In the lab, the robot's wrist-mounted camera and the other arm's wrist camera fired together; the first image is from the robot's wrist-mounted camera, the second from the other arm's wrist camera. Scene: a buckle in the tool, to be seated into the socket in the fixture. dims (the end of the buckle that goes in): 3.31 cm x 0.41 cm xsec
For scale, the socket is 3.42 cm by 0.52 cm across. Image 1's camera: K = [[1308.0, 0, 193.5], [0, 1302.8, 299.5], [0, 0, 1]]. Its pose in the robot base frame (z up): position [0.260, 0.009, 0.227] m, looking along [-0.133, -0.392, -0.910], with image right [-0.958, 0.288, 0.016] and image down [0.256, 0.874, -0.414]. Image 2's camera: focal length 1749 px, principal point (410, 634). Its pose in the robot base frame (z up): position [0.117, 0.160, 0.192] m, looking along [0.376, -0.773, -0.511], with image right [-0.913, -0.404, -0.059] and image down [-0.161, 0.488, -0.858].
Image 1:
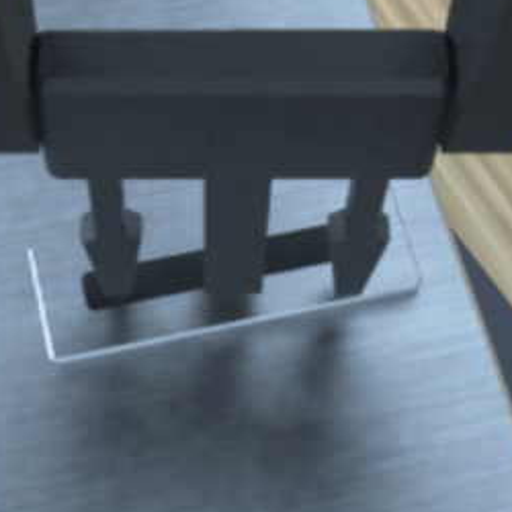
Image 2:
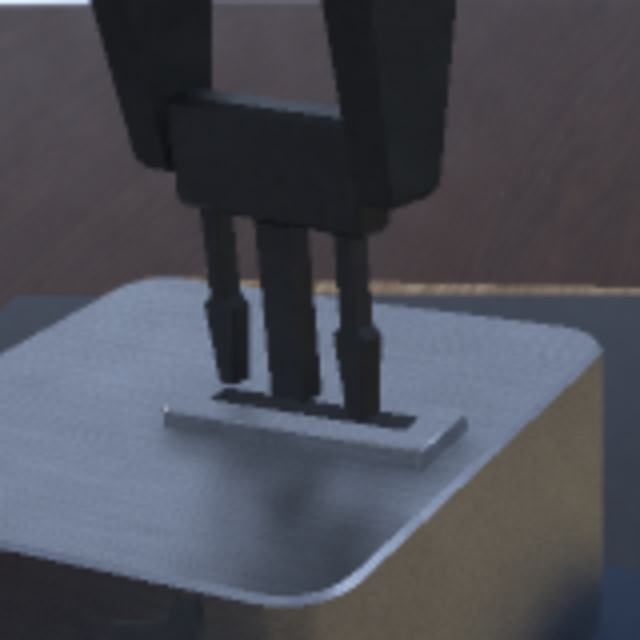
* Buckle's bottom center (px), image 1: (232, 279)
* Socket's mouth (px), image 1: (225, 264)
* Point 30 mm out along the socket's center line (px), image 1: (236, 130)
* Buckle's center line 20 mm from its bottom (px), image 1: (236, 189)
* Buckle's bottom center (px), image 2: (296, 396)
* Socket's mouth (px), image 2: (312, 408)
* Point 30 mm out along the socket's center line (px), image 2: (293, 212)
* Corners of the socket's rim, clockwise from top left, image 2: (207, 399), (225, 387), (421, 417), (404, 431)
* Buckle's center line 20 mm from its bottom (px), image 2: (284, 264)
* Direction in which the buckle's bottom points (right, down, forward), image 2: [0.05, 0.88, 0.48]
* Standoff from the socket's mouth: 3 mm
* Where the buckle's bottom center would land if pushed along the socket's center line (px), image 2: (299, 417)
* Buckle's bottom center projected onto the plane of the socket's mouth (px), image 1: (231, 292)
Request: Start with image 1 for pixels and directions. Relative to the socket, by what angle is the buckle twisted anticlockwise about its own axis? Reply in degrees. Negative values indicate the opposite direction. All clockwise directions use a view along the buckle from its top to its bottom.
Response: -13
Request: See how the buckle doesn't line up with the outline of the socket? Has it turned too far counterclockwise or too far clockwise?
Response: clockwise
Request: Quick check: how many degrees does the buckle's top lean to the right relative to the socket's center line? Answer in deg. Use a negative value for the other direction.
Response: -1
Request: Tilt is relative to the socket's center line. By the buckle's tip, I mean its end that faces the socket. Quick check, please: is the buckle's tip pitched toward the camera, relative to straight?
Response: Yes
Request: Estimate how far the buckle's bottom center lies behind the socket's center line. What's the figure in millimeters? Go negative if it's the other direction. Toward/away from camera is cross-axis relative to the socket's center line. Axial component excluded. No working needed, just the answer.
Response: -4
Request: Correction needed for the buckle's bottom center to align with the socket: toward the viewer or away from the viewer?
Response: Away
